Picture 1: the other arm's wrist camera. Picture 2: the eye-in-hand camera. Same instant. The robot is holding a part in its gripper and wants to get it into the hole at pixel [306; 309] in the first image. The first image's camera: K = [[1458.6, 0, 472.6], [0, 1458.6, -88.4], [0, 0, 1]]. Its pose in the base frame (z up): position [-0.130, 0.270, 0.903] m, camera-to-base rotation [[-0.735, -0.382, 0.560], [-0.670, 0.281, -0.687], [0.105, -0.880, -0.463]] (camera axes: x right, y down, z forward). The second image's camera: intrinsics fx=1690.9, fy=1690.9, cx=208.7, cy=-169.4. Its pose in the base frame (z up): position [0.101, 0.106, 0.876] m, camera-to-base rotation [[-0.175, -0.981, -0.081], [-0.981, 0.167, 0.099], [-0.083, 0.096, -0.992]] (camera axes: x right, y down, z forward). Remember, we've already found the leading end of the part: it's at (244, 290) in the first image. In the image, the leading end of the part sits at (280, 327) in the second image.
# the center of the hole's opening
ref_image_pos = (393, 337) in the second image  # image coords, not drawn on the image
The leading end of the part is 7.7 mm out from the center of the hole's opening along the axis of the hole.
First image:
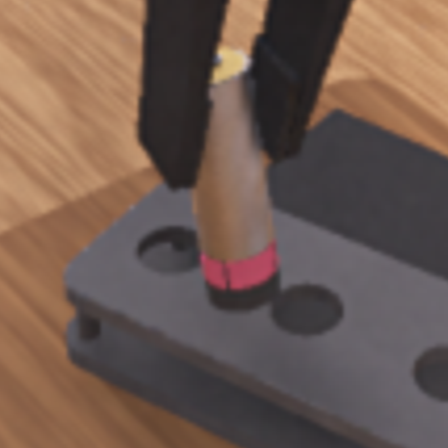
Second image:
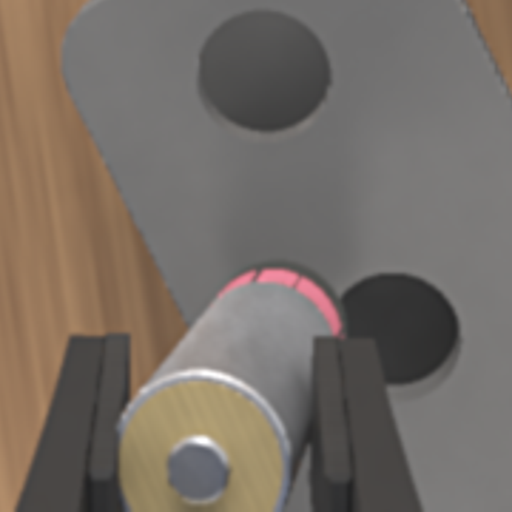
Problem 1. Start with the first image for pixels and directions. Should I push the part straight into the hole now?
Not yet. Tilt the part's back end 9 degrees right and 6 degrees towards the camera, pivoting on its tip. Move the part 12.3 mm right and 3.5 mm away from the camera. Then push it straight in.
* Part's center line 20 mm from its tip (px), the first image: (231, 204)
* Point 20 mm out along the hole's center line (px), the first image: (312, 231)
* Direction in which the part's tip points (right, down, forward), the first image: [0.07, 0.92, 0.39]
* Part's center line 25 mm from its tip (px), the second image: (246, 386)
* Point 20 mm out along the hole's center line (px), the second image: (398, 417)
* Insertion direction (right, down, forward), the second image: [0.08, -0.10, 0.99]
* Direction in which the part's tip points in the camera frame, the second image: [0.17, 0.07, 0.98]
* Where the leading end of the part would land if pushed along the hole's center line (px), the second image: (283, 300)
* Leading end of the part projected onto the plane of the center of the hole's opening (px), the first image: (243, 320)
